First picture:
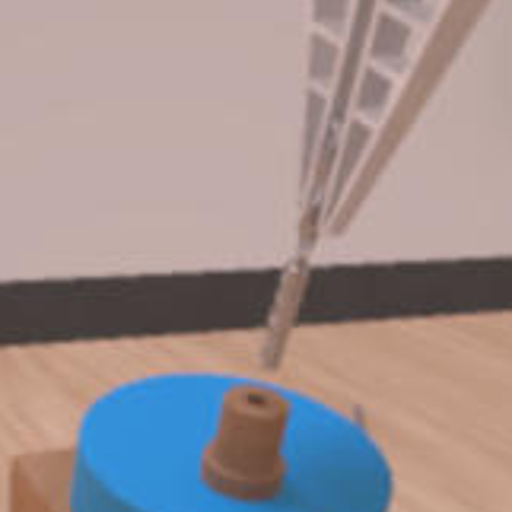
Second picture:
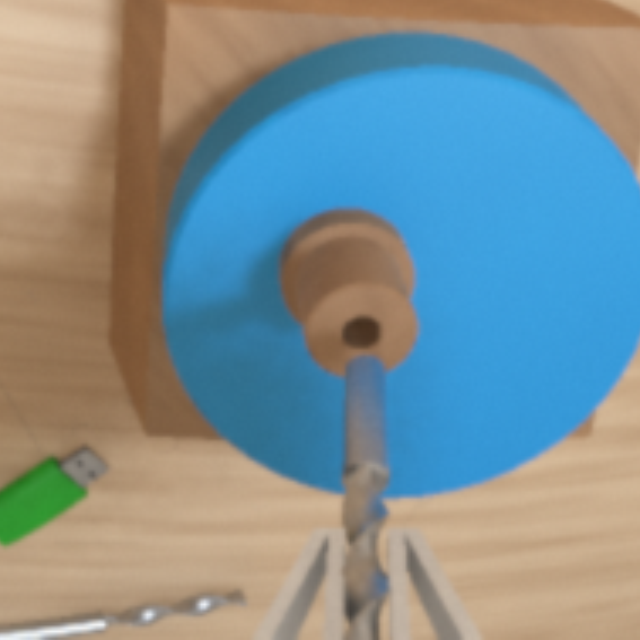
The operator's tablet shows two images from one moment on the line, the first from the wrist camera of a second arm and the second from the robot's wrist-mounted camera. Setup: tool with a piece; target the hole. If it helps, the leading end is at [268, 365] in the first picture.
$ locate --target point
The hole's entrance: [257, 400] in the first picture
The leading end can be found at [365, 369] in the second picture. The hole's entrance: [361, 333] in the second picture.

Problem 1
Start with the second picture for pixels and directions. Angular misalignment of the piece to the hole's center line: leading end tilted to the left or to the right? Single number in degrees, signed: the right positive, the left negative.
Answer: 7
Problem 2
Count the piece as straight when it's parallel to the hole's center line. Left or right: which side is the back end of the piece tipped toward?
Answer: Left
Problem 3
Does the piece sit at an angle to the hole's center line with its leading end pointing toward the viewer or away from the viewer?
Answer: away
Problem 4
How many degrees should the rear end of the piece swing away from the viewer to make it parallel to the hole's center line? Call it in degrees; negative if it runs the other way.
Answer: 3
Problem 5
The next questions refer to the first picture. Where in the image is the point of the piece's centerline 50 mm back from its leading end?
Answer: [333, 149]
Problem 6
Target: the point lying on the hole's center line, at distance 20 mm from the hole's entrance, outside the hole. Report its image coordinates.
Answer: [275, 316]
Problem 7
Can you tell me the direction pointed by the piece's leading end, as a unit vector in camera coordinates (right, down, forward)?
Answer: [-0.19, 0.79, 0.59]
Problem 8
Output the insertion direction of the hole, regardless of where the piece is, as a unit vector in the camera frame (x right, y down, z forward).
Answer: [-0.15, 0.86, 0.49]
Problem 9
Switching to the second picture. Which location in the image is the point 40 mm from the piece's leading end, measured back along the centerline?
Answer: [365, 567]
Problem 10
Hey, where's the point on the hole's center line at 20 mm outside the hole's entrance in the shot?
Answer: [384, 415]
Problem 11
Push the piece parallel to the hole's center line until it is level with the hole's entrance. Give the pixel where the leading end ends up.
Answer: [356, 335]
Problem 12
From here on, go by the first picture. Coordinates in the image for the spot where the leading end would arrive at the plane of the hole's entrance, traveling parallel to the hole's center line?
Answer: [260, 401]
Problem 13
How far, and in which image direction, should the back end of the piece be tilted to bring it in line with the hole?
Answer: 4° to the left
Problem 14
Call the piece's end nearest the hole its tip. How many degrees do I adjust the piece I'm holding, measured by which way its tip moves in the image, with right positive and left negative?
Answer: 4°
